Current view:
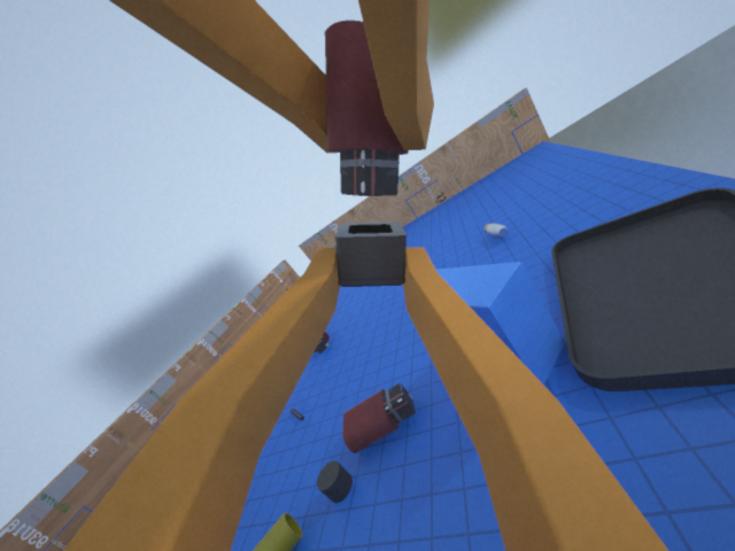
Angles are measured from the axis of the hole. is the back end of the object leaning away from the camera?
yes

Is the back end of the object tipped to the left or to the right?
right

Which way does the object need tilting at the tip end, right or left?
Right

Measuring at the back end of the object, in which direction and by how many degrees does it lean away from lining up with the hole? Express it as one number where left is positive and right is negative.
-2°
